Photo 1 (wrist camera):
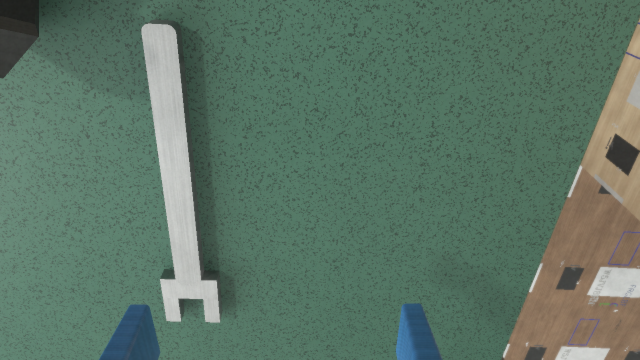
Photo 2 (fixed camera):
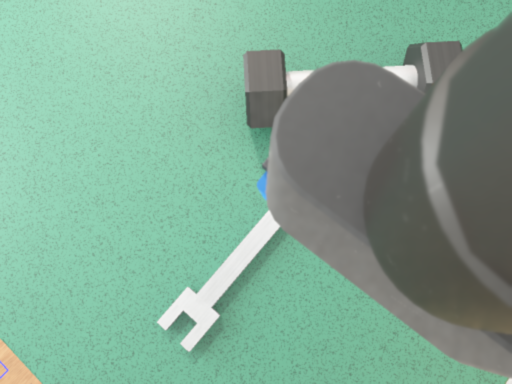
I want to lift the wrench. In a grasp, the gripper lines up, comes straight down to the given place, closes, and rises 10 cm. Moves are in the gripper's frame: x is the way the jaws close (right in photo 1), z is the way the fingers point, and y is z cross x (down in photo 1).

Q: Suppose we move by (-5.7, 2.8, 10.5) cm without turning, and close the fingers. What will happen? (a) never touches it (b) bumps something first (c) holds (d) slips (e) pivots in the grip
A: c
